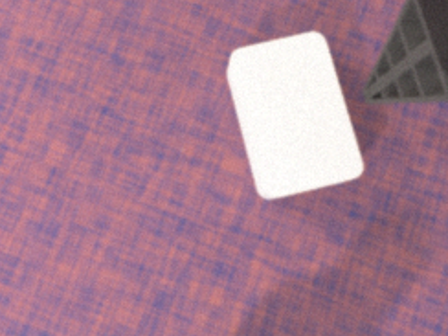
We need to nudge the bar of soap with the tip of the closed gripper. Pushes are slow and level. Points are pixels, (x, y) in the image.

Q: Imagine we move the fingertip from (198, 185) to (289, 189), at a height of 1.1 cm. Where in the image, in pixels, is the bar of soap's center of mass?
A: (290, 116)

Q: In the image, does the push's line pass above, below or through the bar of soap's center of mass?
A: Below it

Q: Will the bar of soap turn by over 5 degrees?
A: Yes.
